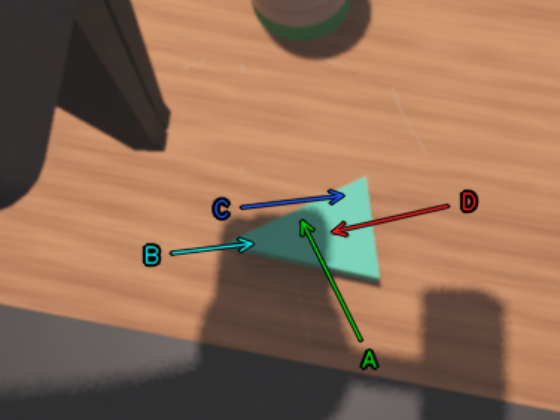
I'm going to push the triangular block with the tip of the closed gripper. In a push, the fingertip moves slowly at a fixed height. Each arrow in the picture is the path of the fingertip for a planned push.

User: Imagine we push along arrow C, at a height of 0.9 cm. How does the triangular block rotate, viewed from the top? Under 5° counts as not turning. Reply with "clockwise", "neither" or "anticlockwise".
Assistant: clockwise
